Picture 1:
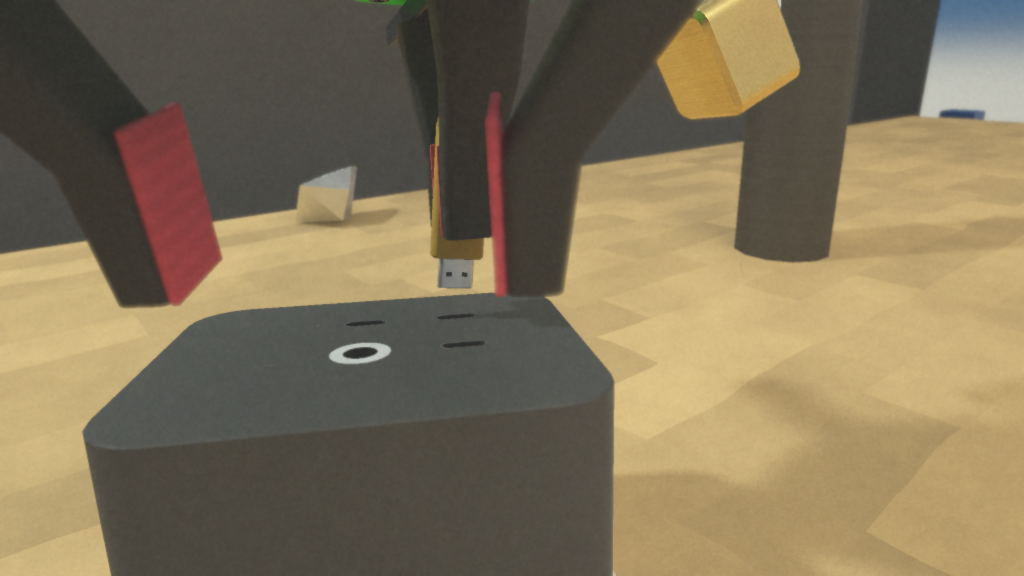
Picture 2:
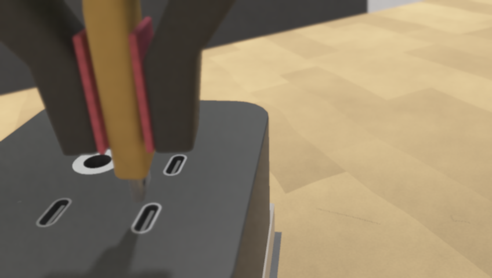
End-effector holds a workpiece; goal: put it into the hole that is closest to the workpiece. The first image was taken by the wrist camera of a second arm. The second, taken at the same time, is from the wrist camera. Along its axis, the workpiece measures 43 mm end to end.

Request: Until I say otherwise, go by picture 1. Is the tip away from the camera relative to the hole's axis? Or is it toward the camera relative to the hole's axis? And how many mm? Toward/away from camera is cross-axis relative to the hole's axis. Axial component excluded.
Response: 0.0 mm
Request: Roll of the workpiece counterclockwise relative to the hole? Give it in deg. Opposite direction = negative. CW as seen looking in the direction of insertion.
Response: +8
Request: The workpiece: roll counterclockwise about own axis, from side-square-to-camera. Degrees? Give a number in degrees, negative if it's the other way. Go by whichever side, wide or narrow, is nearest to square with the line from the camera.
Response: +13
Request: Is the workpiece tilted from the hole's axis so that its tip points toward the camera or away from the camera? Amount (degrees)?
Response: Toward, 4 deg
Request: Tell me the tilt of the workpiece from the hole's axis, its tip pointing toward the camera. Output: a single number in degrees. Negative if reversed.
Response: +4
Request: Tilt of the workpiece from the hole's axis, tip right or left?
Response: Left
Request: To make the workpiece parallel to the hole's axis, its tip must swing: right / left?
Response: Right
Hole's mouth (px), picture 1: (456, 316)
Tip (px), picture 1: (454, 287)
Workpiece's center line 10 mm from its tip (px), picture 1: (457, 244)
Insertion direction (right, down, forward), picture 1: [0.03, 0.97, 0.24]
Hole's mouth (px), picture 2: (146, 217)
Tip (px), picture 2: (141, 189)
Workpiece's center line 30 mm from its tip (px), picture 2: (119, 43)
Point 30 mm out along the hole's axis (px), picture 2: (122, 77)
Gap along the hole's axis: 7.0 mm
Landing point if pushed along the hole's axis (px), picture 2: (146, 217)
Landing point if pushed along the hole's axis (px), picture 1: (456, 316)
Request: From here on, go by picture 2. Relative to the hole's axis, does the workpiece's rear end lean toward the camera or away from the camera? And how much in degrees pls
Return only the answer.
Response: Toward, 7 deg
